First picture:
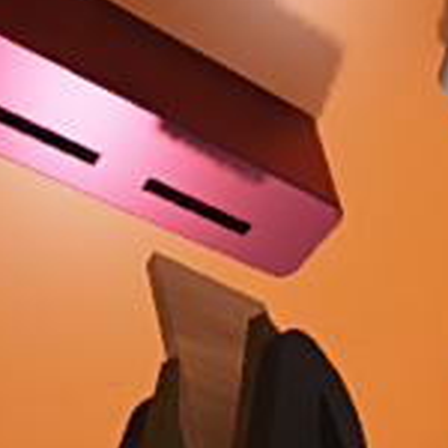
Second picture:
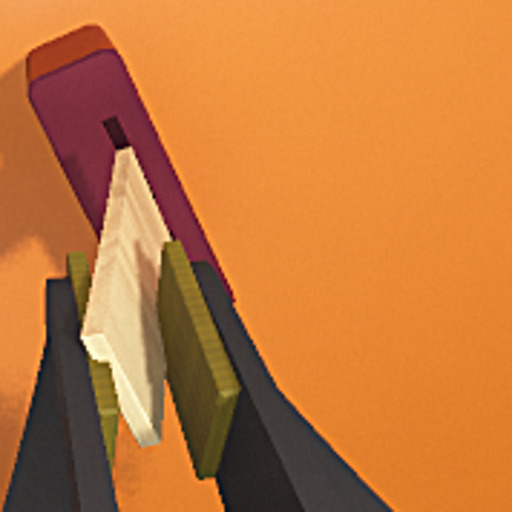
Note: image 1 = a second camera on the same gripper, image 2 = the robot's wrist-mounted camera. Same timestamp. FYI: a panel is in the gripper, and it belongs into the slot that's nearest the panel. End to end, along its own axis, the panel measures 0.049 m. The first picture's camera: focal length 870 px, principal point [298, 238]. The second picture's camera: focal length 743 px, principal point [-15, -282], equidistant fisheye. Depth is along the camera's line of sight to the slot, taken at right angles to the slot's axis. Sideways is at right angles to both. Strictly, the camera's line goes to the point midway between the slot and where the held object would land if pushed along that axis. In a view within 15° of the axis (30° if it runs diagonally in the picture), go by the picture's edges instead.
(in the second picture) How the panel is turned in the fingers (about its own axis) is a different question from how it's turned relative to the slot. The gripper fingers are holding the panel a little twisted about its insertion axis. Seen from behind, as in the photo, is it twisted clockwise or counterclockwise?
Counterclockwise
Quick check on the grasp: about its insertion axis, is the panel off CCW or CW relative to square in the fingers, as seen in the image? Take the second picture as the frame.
CCW
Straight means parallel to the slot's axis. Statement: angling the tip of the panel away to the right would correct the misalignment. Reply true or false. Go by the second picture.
false
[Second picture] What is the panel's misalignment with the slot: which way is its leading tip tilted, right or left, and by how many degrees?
Right, 12 degrees
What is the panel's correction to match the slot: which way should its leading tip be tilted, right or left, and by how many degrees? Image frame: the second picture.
Left, 12 degrees
